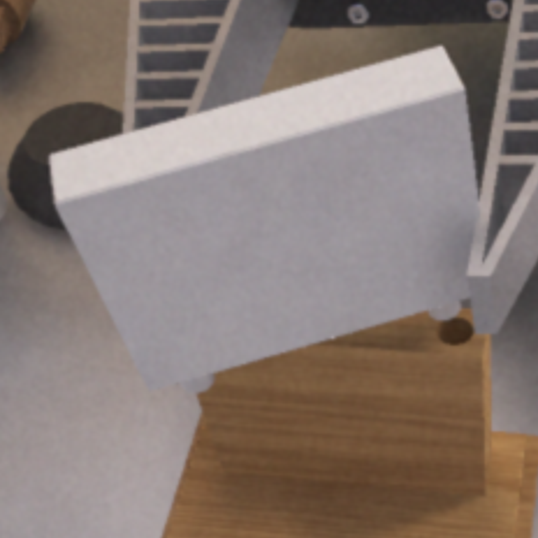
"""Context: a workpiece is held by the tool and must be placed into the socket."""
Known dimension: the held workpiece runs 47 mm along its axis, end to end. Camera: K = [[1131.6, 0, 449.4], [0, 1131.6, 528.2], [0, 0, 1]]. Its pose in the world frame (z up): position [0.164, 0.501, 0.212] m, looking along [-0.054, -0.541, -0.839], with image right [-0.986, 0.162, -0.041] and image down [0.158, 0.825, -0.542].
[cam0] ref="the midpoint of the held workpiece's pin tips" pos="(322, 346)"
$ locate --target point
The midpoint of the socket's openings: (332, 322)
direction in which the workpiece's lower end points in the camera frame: [0.12, 0.57, 0.81]
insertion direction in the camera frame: [0.04, 0.54, 0.84]
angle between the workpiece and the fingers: 90°
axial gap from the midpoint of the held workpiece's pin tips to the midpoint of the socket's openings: 2.1 mm
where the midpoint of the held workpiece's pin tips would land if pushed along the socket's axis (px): (324, 354)
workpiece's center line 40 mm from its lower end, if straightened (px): (287, 167)

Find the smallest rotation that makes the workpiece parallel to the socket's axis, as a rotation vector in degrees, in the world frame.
[-3, -4, 0]

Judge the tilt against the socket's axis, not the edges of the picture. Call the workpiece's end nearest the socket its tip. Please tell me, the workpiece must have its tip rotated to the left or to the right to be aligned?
To the left.

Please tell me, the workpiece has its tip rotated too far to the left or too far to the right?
Too far to the right.

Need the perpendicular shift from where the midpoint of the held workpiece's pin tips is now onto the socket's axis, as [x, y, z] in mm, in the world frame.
[-2.3, -7.6, 0.0]

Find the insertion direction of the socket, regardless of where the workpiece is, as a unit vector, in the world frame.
[0.00, 0.00, -1.00]

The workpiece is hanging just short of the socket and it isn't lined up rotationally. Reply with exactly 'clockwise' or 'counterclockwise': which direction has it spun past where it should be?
counterclockwise

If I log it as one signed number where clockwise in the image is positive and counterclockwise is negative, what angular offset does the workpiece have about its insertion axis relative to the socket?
-24°

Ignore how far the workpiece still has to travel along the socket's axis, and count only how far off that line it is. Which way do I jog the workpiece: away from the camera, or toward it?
away

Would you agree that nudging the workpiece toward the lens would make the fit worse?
Yes

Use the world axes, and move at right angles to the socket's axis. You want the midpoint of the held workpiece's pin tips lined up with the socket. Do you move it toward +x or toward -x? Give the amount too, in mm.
-x, 2.3 mm

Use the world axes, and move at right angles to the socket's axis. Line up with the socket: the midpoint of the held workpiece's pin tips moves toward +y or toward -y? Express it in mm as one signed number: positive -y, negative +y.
7.6

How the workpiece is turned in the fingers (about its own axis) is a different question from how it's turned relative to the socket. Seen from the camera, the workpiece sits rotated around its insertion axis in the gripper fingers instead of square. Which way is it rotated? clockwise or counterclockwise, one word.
counterclockwise

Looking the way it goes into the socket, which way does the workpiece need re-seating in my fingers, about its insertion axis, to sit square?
Clockwise

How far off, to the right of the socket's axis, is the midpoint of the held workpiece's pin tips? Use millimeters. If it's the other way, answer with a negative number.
-2.6

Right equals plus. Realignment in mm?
2.6 mm

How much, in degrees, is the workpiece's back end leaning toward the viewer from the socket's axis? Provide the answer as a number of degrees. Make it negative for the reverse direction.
-3

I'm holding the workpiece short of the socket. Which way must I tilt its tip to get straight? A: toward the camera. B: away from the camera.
B
